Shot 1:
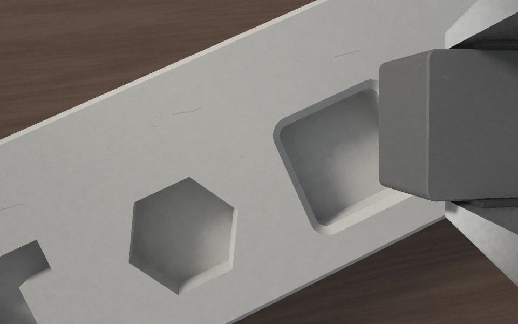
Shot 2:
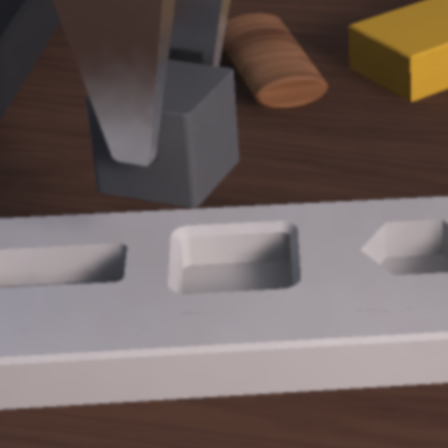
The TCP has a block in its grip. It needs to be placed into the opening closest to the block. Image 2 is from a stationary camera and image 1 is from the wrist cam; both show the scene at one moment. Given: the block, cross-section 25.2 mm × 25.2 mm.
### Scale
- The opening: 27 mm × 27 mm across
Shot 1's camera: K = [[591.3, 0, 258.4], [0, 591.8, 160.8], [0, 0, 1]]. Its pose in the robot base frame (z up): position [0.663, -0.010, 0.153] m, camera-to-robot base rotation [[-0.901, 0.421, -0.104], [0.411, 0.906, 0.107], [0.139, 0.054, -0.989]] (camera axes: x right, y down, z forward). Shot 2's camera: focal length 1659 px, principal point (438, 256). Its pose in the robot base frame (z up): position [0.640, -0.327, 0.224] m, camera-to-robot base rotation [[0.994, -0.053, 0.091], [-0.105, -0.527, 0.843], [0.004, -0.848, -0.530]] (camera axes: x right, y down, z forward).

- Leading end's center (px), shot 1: (436, 124)
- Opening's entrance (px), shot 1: (349, 157)
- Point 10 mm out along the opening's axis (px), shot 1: (362, 159)
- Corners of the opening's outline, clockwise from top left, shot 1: (277, 130), (376, 84), (419, 183), (322, 230)
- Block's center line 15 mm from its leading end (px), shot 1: (473, 124)
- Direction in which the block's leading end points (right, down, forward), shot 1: [-0.15, -0.07, 0.99]
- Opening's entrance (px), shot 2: (234, 256)
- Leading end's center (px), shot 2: (169, 175)
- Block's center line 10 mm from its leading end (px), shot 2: (165, 136)
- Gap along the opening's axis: 24.4 mm
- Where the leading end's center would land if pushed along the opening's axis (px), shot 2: (177, 265)
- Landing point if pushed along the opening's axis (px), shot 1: (393, 125)
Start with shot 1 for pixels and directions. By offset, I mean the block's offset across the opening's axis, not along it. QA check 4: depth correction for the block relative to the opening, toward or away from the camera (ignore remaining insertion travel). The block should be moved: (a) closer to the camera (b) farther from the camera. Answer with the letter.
a
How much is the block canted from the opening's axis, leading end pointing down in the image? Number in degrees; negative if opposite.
-0.7
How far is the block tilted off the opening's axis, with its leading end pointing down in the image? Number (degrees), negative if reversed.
-0.7
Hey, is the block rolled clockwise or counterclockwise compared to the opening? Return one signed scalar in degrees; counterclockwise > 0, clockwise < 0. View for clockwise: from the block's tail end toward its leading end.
-23.6
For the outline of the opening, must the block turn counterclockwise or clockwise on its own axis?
Counterclockwise
